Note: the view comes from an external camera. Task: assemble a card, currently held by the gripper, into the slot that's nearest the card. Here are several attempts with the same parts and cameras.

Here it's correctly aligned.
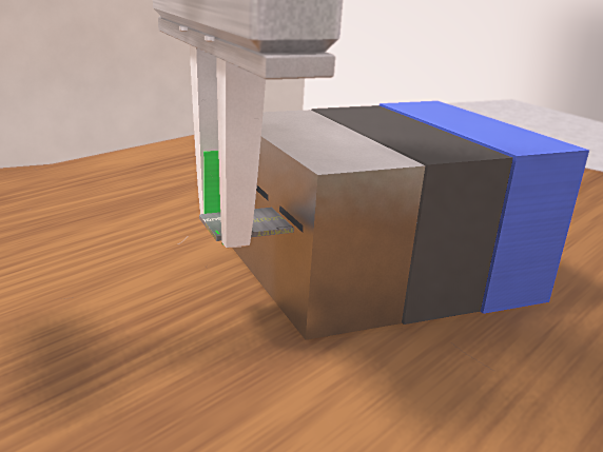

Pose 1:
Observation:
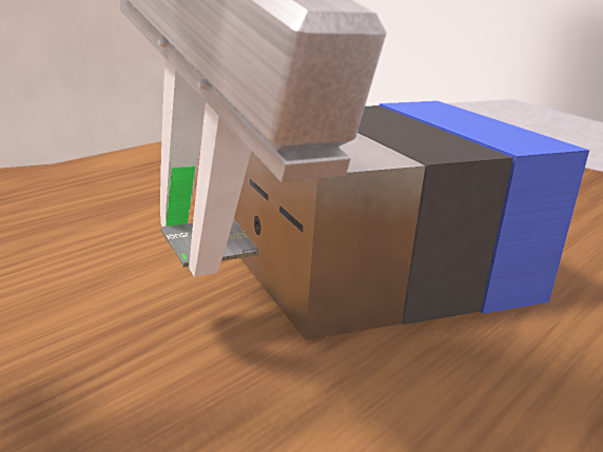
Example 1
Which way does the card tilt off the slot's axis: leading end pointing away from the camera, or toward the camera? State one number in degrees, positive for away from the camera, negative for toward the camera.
+8.7

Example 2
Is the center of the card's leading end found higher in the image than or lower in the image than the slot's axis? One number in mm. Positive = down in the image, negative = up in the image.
+5.0

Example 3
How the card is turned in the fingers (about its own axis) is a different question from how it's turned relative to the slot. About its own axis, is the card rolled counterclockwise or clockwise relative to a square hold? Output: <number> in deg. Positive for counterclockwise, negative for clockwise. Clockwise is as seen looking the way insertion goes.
0.0

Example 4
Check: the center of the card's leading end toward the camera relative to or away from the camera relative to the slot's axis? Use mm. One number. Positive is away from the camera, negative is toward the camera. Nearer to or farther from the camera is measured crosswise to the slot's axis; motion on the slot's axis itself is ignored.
+2.5
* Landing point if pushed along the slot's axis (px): (289, 230)
